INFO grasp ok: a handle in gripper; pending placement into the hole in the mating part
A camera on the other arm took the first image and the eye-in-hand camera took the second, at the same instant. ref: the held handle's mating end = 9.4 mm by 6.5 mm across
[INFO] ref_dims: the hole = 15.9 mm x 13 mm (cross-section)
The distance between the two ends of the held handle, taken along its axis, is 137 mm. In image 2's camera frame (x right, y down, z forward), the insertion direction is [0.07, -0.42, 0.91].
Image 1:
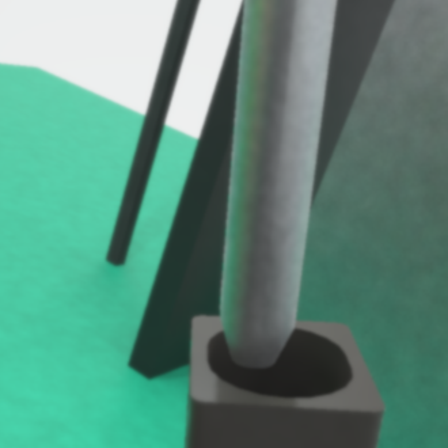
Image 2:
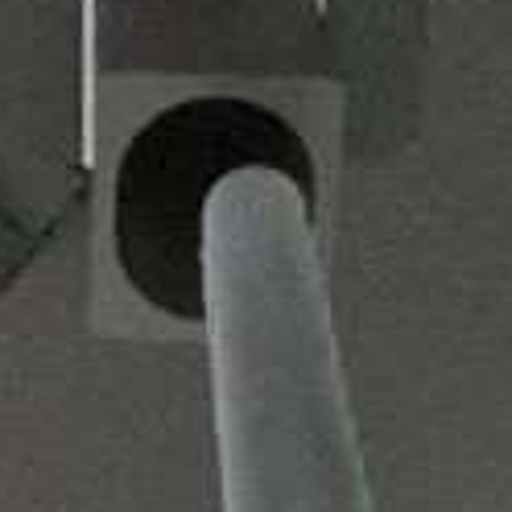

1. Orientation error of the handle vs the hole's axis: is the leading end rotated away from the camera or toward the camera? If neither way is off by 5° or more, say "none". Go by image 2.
none

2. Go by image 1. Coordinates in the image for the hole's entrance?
[277, 357]

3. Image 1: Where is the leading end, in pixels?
[252, 354]

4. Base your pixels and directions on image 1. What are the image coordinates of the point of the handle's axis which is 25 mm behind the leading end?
[282, 65]

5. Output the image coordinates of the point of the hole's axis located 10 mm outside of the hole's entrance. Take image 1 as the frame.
[290, 253]

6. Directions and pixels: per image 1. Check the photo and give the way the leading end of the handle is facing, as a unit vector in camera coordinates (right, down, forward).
[-0.02, 0.90, 0.44]

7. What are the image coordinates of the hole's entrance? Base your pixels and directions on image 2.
[214, 211]

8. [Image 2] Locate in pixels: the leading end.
[249, 213]

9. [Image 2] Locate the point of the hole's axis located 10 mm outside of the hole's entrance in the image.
[220, 270]

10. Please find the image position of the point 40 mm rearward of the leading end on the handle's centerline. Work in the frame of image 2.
[294, 503]

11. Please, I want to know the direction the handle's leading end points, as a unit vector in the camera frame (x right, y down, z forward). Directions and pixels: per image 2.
[0.07, -0.42, 0.91]

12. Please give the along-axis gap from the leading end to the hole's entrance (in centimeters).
0.02 cm

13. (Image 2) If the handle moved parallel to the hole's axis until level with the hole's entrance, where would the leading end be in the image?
[249, 212]

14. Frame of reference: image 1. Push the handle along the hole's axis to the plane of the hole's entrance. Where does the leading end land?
[252, 356]

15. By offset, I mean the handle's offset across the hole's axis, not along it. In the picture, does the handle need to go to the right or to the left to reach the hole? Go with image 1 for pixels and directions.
It needs to go to the right.

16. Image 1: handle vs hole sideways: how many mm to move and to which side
2.3 mm, right

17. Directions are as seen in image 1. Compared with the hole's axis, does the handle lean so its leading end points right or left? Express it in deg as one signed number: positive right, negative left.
0
